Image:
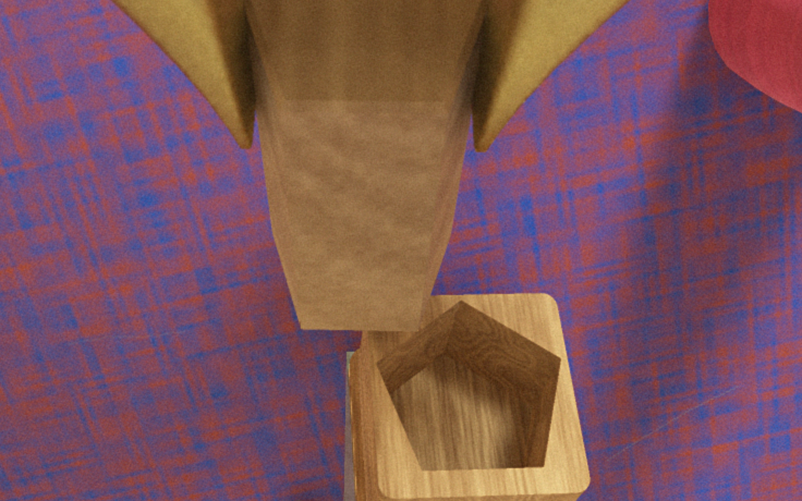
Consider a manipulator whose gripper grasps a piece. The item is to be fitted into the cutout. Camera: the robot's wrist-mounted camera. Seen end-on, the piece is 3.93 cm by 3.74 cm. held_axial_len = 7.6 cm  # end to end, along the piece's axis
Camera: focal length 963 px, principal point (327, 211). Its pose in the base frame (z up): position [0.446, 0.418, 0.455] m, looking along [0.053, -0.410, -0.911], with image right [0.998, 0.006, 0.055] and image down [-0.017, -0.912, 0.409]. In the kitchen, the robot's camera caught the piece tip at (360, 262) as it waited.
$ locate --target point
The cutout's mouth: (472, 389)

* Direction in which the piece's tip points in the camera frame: [0.02, 0.53, 0.85]
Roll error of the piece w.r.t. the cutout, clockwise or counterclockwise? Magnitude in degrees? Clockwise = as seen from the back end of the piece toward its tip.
4 degrees clockwise
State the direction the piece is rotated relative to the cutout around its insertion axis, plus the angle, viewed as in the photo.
clockwise, 4°
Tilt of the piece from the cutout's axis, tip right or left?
Right
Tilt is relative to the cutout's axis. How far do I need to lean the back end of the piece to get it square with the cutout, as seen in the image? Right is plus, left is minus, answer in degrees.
3°
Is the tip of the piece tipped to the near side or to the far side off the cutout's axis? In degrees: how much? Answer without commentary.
1 degree to the far side
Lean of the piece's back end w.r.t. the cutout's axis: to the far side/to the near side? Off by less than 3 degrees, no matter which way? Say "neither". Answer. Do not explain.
neither
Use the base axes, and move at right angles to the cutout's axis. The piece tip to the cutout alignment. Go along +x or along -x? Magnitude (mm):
22.8 mm +x
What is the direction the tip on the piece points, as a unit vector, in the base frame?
[0.06, -0.83, -0.55]
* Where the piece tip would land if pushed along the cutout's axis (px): (358, 281)
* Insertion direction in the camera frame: [-0.04, 0.54, 0.84]
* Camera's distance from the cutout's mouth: 21.0 cm
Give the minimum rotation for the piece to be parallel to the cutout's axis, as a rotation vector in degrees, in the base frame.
[0, 2, -3]
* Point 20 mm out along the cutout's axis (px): (489, 349)
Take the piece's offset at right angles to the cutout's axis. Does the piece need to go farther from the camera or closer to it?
Closer to the camera, by 18.1 mm.
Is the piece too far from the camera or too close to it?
Too far from the camera, by 18.1 mm.
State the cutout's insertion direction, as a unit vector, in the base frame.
[0.00, -0.84, -0.55]
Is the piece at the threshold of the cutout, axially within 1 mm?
No
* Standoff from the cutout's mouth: 8.7 mm
